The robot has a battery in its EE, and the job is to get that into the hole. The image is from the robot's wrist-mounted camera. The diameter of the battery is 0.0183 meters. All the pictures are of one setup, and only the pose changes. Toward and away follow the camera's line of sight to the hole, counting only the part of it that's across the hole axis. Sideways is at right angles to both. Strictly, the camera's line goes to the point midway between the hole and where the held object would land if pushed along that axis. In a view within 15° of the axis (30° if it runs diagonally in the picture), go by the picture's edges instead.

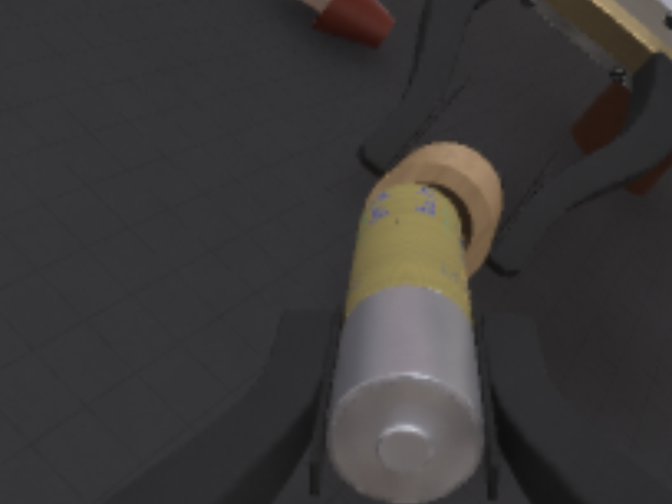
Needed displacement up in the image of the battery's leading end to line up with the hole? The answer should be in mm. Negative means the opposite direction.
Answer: -4.6

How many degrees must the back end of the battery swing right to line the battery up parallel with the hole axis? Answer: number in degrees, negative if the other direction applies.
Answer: -9

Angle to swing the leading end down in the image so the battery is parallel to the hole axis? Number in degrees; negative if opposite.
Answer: +8
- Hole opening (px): (427, 227)

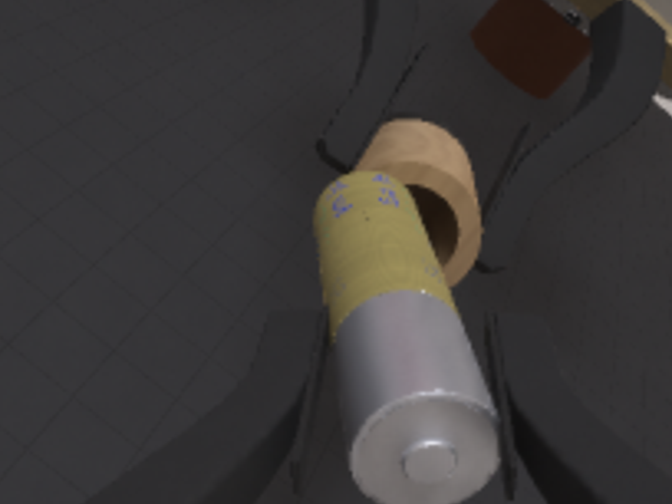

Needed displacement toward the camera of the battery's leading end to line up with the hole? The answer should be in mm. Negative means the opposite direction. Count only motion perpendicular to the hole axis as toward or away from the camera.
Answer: -2.9

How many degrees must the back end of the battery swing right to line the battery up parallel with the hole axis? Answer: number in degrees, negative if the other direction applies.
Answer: -10

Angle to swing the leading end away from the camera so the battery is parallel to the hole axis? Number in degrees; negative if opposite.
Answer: +3
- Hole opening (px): (406, 233)

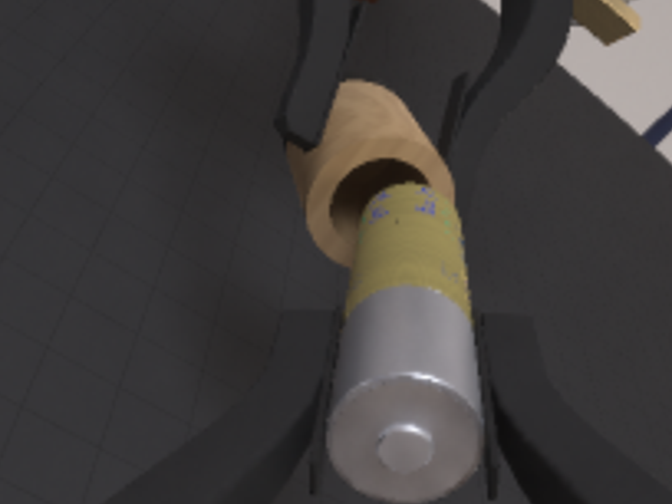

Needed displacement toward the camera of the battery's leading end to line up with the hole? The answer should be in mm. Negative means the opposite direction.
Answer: +5.4

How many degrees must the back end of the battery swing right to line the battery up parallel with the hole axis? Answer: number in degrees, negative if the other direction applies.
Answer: +10

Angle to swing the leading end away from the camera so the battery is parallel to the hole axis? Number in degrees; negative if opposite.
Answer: -13
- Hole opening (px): (381, 206)

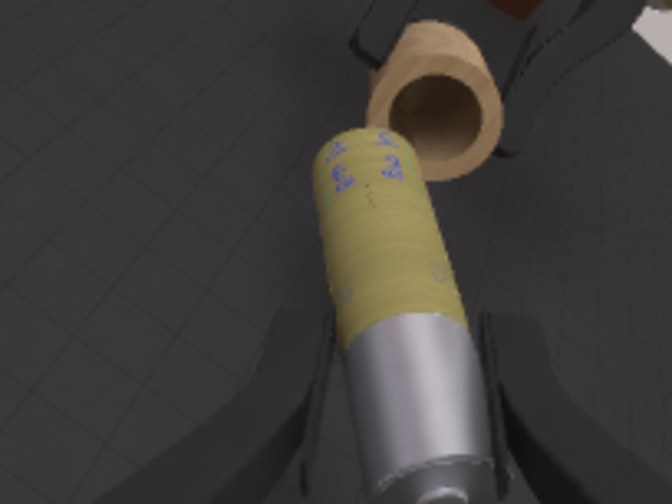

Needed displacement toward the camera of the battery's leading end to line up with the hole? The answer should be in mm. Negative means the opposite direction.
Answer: -1.2

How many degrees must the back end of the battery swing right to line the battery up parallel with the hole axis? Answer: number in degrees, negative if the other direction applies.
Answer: -7

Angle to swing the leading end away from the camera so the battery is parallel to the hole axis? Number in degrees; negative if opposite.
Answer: +16
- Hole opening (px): (435, 119)

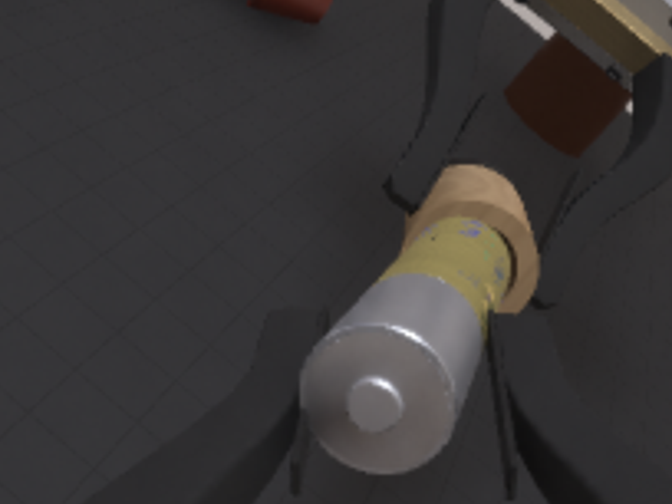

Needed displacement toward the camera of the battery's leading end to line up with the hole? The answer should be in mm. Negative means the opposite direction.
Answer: -4.3

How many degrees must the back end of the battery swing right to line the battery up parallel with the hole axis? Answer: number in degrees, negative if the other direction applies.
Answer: +9

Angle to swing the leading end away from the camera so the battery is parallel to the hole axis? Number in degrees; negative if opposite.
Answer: -7
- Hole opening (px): (469, 268)

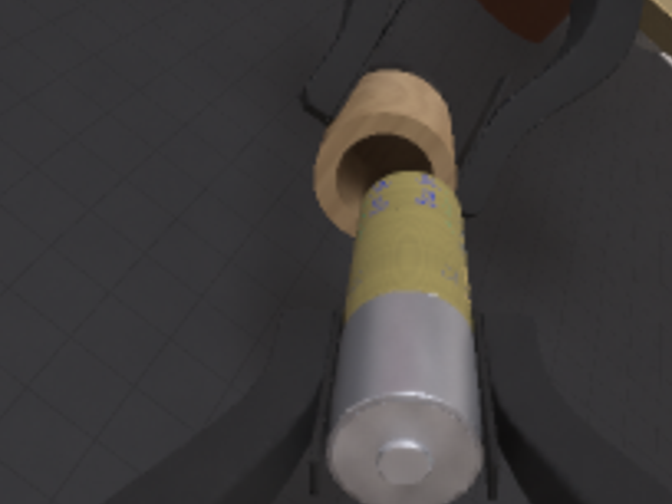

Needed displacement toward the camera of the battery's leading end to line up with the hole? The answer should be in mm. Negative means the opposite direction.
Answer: +1.8

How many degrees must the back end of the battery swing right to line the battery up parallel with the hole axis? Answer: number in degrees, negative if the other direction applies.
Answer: 0

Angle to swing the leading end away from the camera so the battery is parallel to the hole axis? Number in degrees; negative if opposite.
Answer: 0
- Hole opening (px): (384, 180)

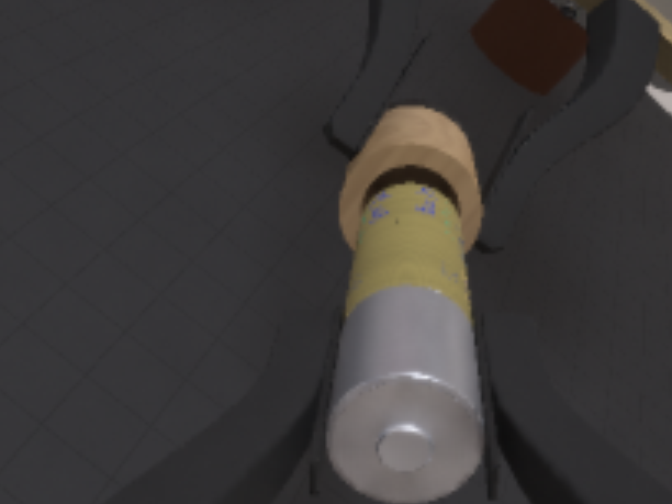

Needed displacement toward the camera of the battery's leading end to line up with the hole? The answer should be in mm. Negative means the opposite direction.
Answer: 0.0

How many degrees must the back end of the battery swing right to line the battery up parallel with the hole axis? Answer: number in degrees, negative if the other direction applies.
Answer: 0

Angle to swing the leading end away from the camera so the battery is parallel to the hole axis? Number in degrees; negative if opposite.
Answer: 0
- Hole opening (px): (410, 212)

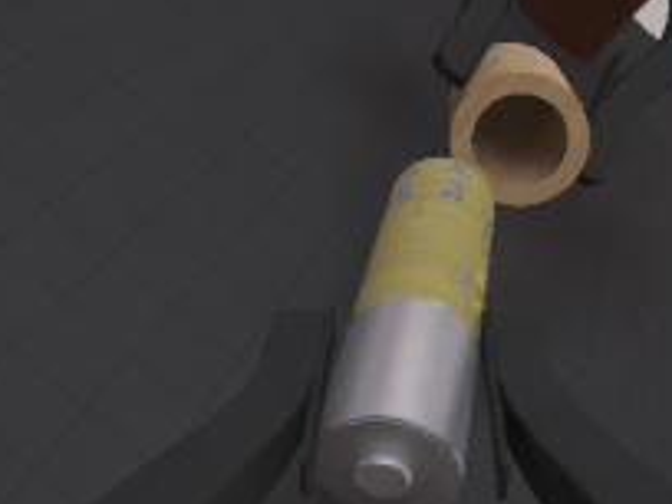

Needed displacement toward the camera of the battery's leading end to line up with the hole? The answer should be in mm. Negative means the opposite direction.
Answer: +3.7

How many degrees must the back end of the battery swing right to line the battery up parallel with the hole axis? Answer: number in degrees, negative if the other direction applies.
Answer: +7

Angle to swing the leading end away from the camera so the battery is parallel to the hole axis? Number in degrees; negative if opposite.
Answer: +6
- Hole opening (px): (520, 140)
